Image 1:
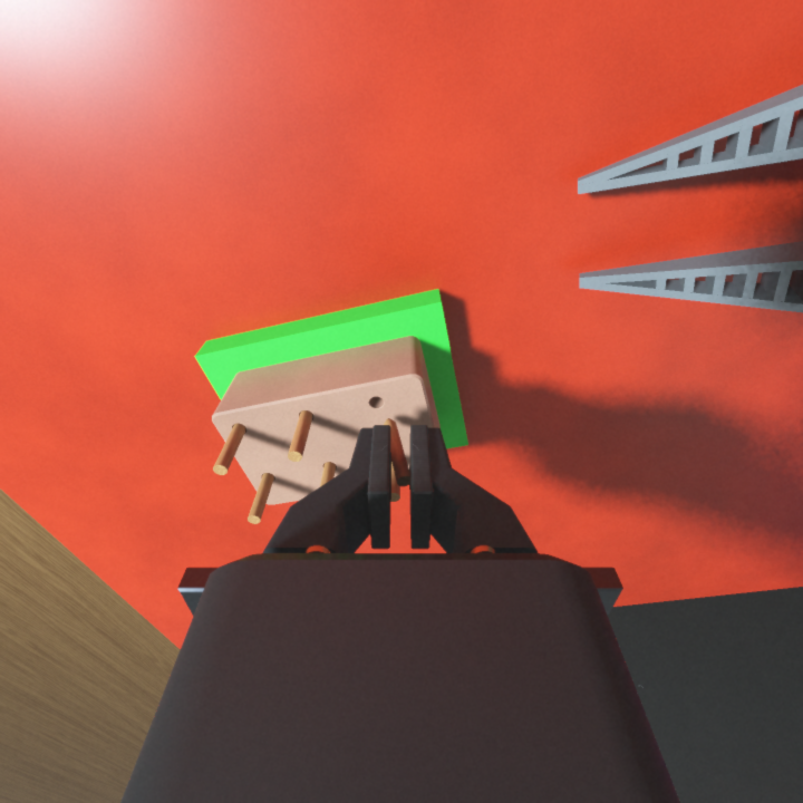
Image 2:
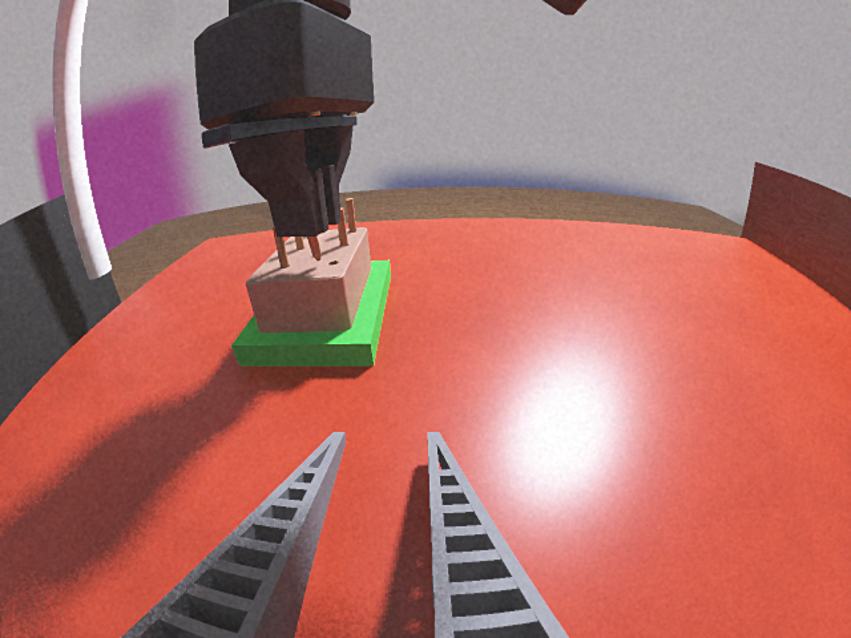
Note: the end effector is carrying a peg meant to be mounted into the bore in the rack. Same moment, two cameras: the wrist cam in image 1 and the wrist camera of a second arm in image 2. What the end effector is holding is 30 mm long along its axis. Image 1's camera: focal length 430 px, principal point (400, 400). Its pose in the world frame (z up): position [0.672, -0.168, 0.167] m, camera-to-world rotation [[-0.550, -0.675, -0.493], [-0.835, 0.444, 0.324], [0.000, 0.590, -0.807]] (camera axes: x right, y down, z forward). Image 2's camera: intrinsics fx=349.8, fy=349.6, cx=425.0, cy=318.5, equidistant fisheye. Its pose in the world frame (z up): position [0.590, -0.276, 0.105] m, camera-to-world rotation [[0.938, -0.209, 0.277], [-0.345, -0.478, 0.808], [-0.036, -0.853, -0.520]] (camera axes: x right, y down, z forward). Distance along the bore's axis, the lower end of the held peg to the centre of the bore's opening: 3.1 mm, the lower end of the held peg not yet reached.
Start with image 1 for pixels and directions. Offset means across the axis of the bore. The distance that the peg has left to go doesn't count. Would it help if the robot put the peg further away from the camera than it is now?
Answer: No

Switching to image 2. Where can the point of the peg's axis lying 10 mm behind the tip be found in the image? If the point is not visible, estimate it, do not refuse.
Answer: (313, 242)

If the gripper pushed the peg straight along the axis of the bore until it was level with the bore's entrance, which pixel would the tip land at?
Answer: (319, 265)

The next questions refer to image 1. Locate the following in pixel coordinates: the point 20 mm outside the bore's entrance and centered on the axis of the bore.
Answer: (373, 439)

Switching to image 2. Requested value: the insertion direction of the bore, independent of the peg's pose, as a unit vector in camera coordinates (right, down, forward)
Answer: [0.04, 0.85, 0.52]

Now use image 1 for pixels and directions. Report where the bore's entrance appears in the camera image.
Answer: (376, 402)

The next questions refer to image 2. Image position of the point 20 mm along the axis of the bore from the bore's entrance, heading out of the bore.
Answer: (327, 224)

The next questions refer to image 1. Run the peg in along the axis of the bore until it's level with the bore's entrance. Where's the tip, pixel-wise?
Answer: (388, 414)

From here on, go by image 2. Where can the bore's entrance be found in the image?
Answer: (333, 262)

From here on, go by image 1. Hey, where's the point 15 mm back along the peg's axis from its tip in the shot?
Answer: (395, 448)

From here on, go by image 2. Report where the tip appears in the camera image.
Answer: (318, 260)

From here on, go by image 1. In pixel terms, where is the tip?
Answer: (388, 420)

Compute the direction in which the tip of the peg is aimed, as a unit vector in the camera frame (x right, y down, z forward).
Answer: [-0.19, -0.59, 0.78]
